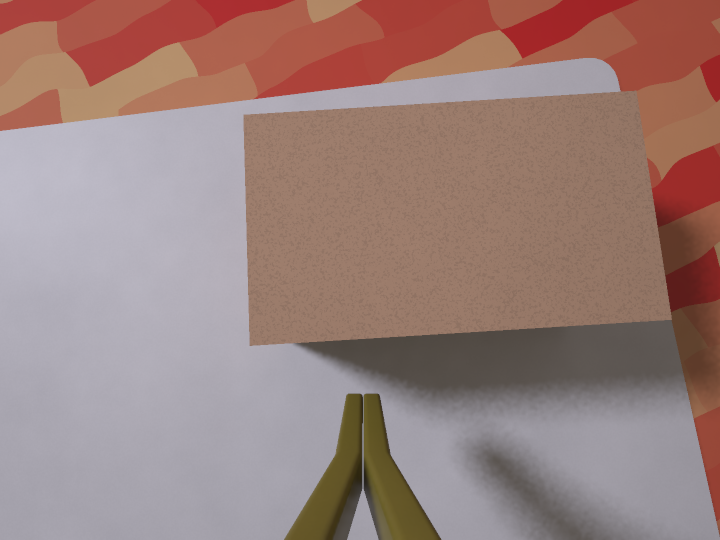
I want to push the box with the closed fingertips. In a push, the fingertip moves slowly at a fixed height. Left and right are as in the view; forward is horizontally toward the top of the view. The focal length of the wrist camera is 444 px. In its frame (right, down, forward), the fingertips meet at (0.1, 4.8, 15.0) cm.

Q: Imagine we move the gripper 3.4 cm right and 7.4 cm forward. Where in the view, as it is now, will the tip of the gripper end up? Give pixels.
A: (457, 198)

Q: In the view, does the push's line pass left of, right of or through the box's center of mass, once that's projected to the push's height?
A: Through it

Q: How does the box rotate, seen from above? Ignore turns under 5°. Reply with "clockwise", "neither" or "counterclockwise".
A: neither

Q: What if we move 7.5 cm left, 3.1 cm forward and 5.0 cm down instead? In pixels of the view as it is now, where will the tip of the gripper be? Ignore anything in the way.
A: (200, 322)

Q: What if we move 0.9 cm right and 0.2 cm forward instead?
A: (389, 404)
